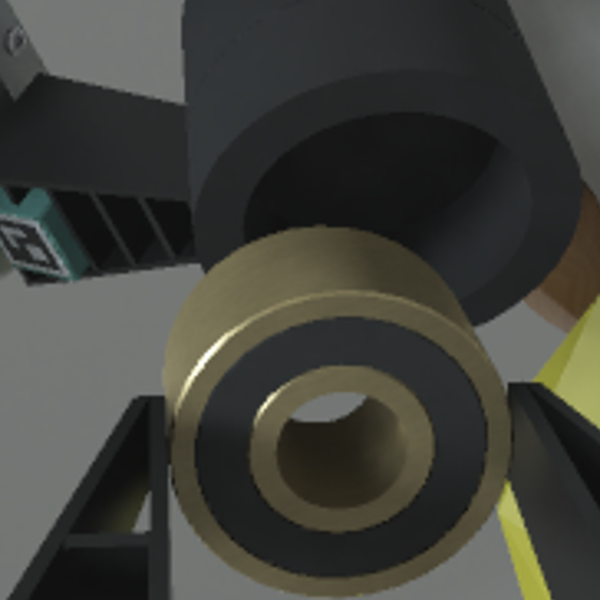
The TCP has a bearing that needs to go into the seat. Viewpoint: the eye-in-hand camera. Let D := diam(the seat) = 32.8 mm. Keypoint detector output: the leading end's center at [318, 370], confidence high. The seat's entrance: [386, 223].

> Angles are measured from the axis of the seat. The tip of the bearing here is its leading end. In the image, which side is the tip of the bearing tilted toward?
Left
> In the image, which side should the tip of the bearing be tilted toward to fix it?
Right
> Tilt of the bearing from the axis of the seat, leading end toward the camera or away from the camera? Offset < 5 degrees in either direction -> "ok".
away
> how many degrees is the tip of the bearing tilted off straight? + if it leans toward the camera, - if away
-21°
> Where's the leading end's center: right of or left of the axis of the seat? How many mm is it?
left, 10 mm
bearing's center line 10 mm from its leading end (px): [333, 423]
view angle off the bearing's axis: 30 degrees
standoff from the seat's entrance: 19 mm
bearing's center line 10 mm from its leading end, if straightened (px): [330, 453]
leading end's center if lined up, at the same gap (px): [417, 351]
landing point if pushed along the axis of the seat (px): [298, 241]
